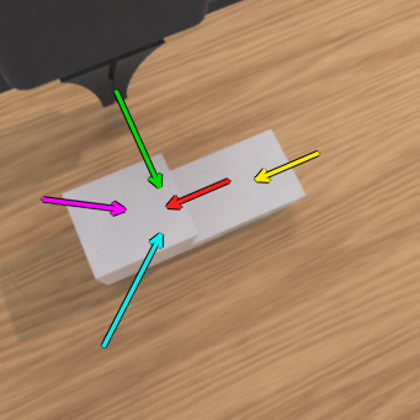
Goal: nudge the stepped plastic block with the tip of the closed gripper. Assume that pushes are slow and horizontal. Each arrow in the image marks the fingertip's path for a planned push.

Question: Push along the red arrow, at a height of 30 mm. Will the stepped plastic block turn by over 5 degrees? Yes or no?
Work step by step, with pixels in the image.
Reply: The push goes from (227, 181) to (168, 206).
In the image, it goes mostly left.
The center of mass is at (167, 212). Projected to the push's height, it's at (168, 205).
The push's line passes through the center of mass.
Pushing left, through the center of mass, slides it with almost no turn.
Answer: No
